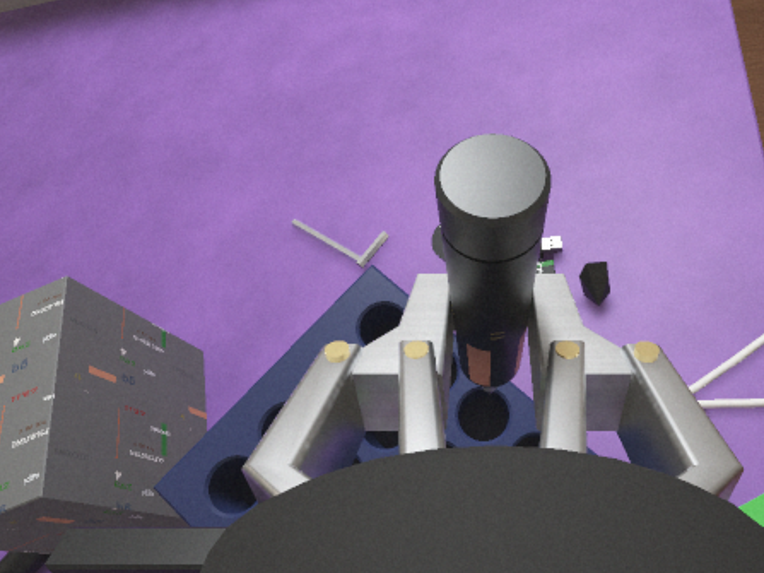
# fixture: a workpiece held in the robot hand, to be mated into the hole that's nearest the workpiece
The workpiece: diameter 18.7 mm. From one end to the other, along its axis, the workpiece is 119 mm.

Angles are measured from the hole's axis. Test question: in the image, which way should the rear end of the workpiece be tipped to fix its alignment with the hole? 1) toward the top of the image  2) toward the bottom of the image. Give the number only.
2
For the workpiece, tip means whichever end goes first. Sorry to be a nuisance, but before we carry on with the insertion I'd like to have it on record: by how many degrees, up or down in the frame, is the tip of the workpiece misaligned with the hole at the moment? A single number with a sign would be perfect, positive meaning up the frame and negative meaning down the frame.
-9.3°
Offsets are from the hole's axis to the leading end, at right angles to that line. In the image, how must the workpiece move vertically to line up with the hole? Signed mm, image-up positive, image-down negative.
-5 mm
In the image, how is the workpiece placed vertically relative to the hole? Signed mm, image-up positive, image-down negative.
+5 mm
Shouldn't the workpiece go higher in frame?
No
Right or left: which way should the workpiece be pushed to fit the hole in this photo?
It should be pushed to the left.
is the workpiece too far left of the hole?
no
